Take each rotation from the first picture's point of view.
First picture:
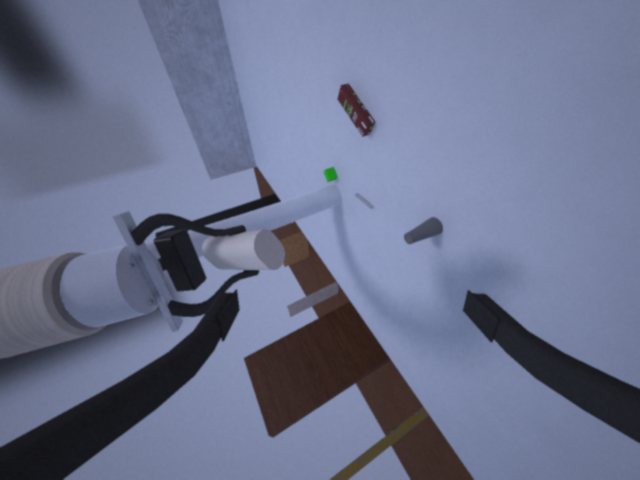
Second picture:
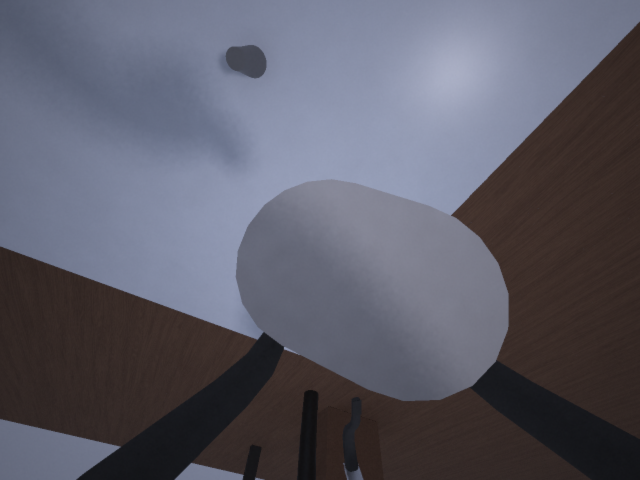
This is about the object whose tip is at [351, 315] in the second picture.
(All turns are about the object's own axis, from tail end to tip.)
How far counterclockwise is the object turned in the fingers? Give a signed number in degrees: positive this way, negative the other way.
+24
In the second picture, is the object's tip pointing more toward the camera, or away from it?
away
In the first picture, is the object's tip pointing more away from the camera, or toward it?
toward
